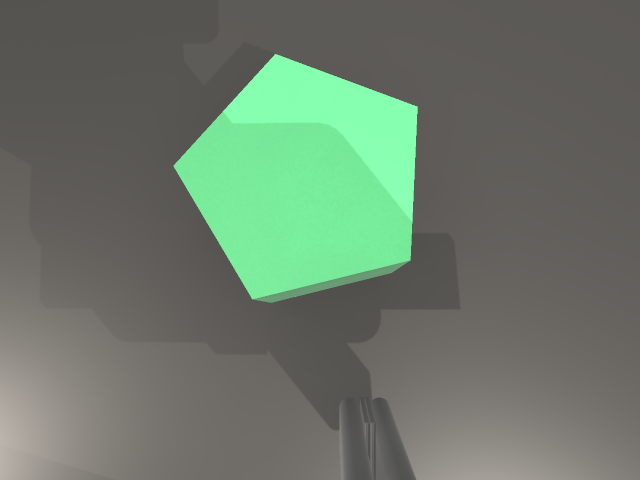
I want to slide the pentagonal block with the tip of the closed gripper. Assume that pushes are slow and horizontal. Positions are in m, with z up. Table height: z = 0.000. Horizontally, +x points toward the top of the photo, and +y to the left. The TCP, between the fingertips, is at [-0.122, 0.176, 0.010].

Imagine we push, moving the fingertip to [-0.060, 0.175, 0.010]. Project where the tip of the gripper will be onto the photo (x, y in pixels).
[362, 220]

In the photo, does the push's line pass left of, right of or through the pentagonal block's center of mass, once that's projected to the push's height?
Right of it

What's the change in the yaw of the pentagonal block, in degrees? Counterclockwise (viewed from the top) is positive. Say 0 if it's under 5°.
24

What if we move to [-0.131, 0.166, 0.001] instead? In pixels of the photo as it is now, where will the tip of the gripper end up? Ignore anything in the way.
[394, 452]

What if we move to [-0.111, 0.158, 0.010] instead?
[422, 389]

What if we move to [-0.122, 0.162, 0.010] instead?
[410, 427]
